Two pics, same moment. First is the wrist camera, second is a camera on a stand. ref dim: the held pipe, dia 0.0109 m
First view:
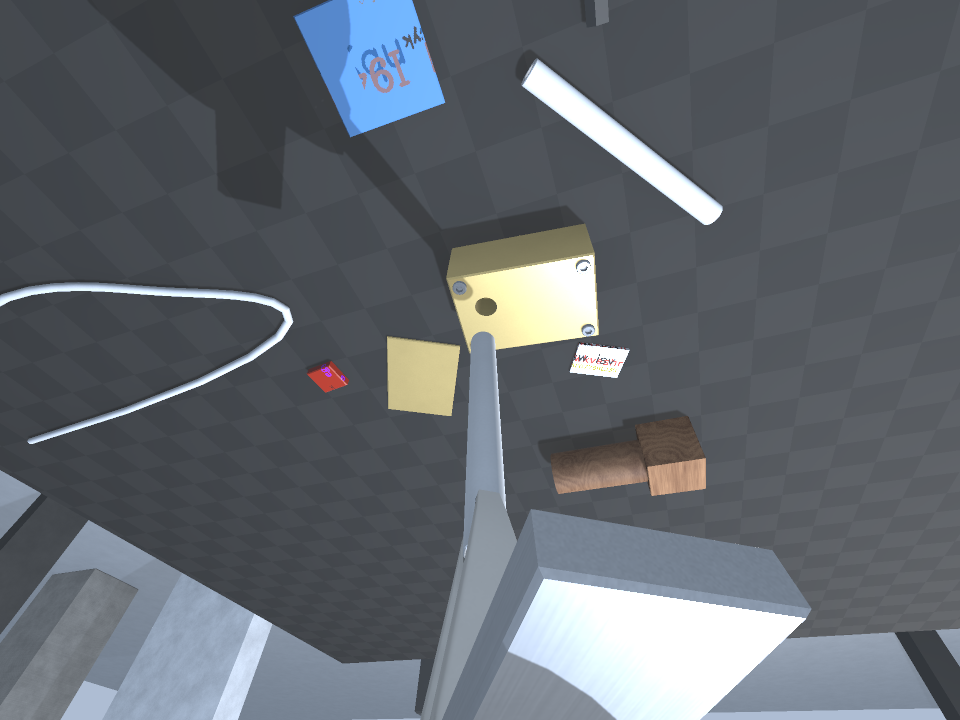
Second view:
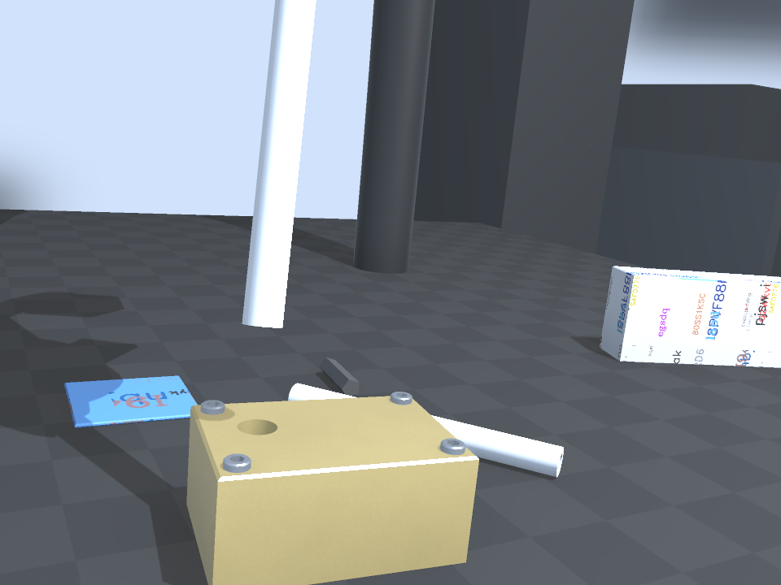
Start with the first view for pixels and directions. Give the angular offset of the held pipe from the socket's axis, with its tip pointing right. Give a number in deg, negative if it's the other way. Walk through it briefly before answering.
Tip at (483, 342)
50 mm back along its center line: (483, 407)
If it were straight, that would be at (477, 427)
The difference has a component of 4.8 px right
At about 2.78 px/mm, that's 4.8 / 2.78 = 1.7 mm
Its rear end leans asin(1.7 / 50) = 2° that way, so its tip points left
So: -2

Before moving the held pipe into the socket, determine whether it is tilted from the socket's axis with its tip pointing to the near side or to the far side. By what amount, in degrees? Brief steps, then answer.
If it were straight, the held pipe would be seen about 39° from end-on
It's seen about 27° from end-on
Its rear end leans 39 - 27 = 12° to the near side, so its tip points to the far side
So: far side, 12 degrees

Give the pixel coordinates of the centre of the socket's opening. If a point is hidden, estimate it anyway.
(486, 306)

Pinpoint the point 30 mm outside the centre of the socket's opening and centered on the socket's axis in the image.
(483, 344)

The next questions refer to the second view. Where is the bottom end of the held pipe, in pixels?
(262, 325)

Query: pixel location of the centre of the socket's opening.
(257, 426)

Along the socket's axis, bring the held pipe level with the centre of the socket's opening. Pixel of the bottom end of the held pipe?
(256, 426)

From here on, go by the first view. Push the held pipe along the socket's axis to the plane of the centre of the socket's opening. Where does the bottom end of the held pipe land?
(485, 306)
